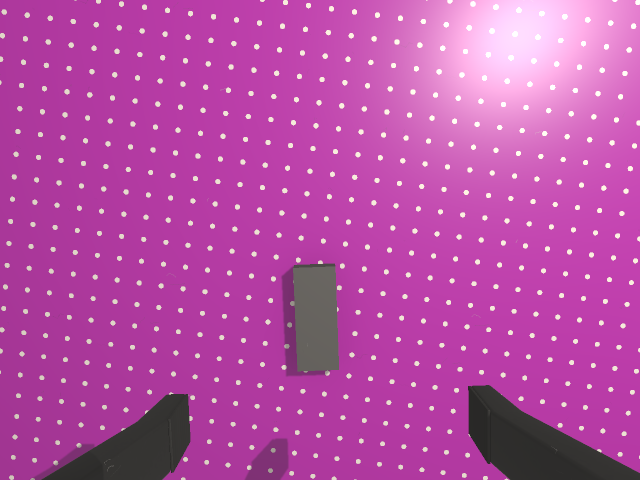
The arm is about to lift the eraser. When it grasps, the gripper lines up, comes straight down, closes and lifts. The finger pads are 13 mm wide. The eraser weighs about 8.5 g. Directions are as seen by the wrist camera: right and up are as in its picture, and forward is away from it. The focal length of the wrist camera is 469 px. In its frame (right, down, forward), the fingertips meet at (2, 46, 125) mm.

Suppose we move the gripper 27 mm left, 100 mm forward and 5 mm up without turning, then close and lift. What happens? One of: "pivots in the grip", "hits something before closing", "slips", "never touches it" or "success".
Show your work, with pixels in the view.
Open fingertips: (190, 328) and (344, 323)
Their height above the table: 7 mm
Way in: clear.
The fingers overlap it by 3 mm from their tips.
Width at the pads: 19 mm
Once gripped, the pads press on it head-on.
Weight: about 8.5 g
Center of mass: (316, 316), 3 mm horizontally from the middle of where it's gripped
The pads can hold that.
Answer: success
